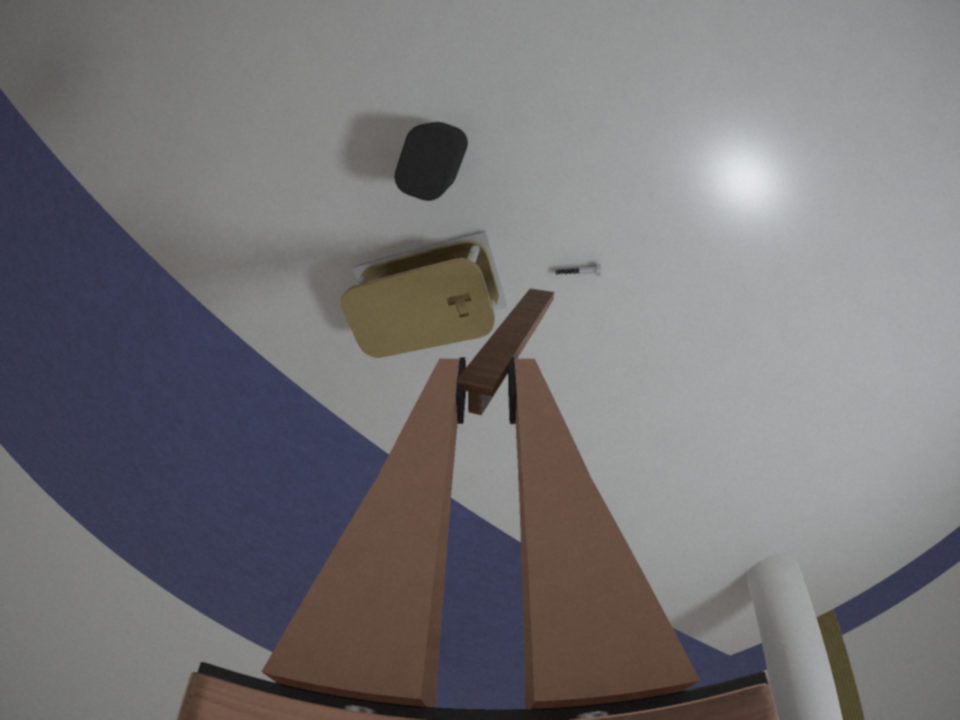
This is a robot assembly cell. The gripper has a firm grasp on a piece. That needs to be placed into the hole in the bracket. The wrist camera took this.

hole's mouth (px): [460, 306]
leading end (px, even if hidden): [541, 301]
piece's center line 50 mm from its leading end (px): [510, 346]
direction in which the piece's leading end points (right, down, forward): [0.36, -0.47, 0.81]
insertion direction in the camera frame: [0.10, -0.54, 0.83]
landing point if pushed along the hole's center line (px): [541, 287]

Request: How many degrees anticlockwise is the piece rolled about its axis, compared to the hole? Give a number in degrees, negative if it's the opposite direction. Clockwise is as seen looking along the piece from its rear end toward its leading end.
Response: -15

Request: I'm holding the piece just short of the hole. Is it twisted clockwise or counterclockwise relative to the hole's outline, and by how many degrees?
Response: Clockwise, 15 degrees.

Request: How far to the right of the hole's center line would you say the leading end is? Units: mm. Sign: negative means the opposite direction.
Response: 40.3

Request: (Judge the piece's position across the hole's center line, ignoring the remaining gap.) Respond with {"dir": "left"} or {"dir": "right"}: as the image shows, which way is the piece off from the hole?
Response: {"dir": "right"}

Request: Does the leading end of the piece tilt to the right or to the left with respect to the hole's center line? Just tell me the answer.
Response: right

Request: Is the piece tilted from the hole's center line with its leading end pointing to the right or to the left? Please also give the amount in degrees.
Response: right, 15°

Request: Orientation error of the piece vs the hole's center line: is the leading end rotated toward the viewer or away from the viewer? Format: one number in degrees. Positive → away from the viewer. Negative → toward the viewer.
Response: 1

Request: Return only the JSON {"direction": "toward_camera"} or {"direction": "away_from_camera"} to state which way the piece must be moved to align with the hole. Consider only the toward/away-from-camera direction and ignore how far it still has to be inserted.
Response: {"direction": "away_from_camera"}

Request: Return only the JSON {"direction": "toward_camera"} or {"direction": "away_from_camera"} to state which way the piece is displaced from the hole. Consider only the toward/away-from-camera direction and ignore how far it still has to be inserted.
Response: {"direction": "toward_camera"}
